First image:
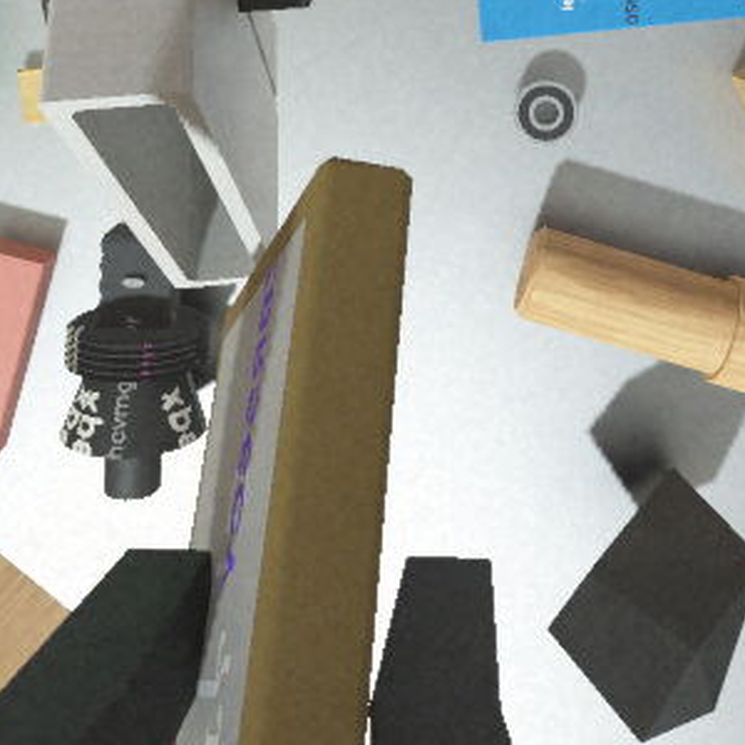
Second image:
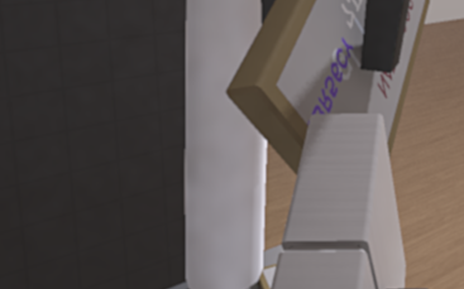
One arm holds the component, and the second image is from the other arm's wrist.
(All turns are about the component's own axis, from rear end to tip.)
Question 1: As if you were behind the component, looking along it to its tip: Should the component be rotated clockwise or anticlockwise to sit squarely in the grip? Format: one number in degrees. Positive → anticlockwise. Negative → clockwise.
+22
